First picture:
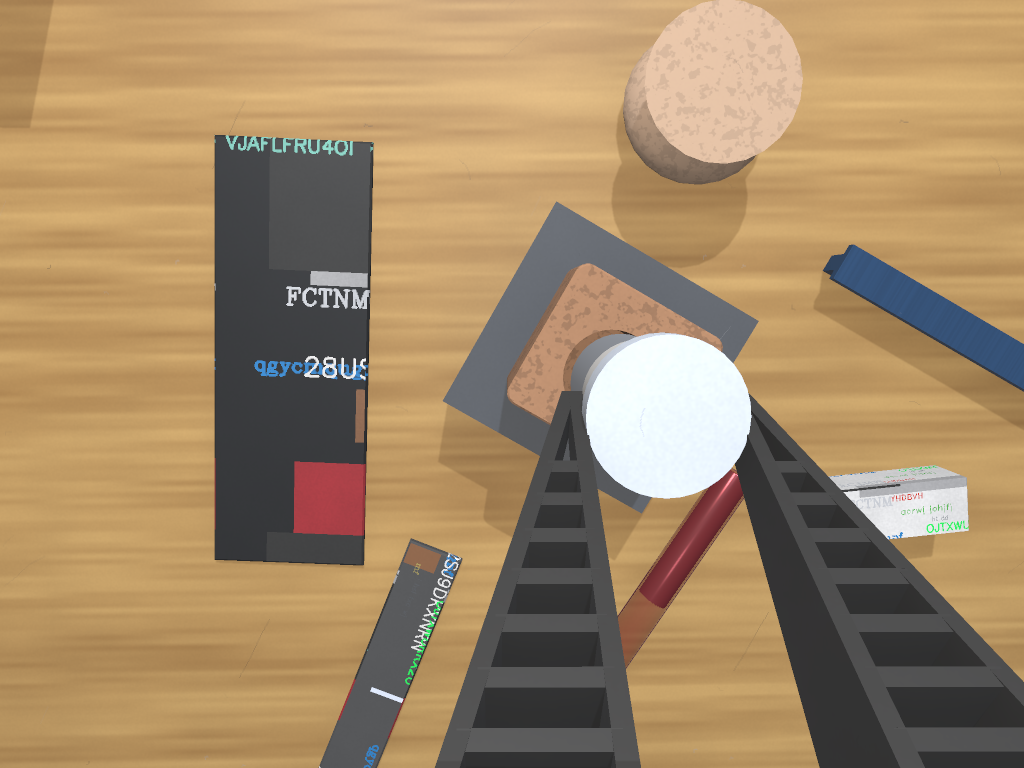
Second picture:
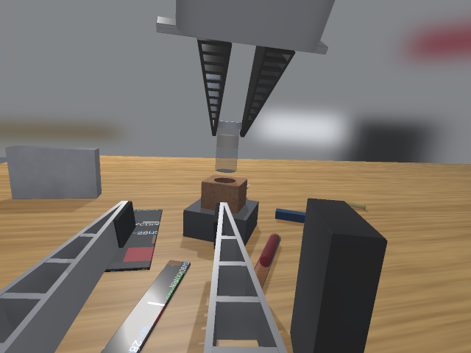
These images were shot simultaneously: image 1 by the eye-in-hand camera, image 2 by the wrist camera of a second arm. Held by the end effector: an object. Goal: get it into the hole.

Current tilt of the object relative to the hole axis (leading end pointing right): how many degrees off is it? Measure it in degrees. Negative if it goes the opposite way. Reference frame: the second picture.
0
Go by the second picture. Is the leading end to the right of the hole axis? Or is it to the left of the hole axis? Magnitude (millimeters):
Right, 0.4 mm
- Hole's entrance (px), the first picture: [610, 377]
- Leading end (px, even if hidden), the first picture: [619, 382]
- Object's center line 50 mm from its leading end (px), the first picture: [668, 417]
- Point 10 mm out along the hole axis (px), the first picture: [617, 382]
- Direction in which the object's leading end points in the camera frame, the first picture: [-0.02, -0.11, 0.99]
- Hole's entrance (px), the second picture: [224, 180]
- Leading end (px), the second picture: [225, 170]
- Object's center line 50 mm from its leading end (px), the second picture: [228, 122]
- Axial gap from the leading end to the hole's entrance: 10.2 mm
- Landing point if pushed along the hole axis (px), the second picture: [225, 180]
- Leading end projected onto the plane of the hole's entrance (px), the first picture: [612, 377]
